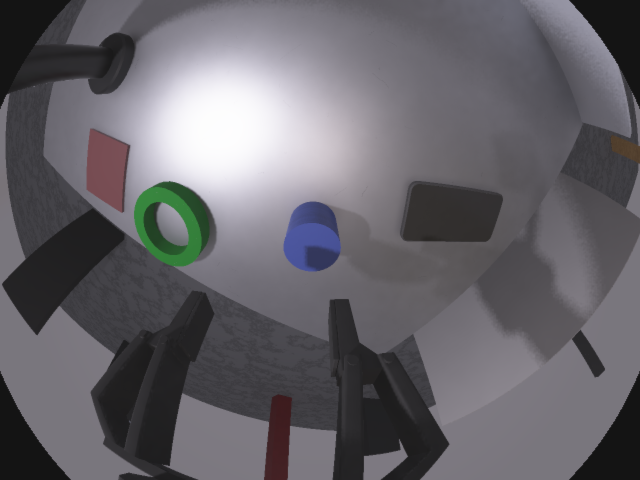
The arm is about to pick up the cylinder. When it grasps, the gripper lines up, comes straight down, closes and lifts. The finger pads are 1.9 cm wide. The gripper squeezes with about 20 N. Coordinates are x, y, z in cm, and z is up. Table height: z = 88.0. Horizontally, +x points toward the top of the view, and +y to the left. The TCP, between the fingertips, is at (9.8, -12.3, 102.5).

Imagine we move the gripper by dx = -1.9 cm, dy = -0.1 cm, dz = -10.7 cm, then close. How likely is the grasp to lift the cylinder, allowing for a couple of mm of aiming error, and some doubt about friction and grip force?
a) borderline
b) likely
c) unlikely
c

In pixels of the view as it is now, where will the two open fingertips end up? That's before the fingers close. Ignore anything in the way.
(256, 240) and (324, 241)
